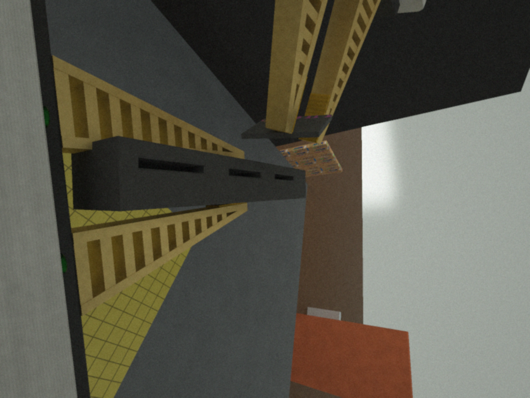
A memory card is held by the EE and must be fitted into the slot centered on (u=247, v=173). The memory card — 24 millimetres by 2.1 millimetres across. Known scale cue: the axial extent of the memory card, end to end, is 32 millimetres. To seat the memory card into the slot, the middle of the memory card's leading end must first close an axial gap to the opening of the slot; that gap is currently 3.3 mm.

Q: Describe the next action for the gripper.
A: Swing the memory card's rear end 6° up in the image and 5° closer to the camera, pivoting on its leading end. Roll it 29° clockwise, as seen from its rear end. Shift the memory card 19 mm down in the image and 5 mm closer to the camera. Then push it straight in.

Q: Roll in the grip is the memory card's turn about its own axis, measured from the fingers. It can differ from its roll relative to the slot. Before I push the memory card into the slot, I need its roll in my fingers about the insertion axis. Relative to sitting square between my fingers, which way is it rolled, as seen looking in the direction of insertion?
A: Counterclockwise

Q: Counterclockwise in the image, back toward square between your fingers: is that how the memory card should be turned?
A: No

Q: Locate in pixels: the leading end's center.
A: [253, 127]

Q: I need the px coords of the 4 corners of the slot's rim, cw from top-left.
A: [229, 168], [261, 172], [261, 177], [229, 175]

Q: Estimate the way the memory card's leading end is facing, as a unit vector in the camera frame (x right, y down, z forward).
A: [-0.91, -0.08, 0.42]

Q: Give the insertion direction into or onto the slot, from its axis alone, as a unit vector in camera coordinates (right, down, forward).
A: [-0.86, 0.00, 0.51]

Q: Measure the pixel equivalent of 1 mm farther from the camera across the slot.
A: 1.3

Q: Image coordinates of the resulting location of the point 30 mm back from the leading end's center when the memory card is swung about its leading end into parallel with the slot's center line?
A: [319, 116]

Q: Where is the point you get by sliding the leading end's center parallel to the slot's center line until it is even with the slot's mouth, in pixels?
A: [247, 129]

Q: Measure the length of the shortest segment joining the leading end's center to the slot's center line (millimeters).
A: 20 mm
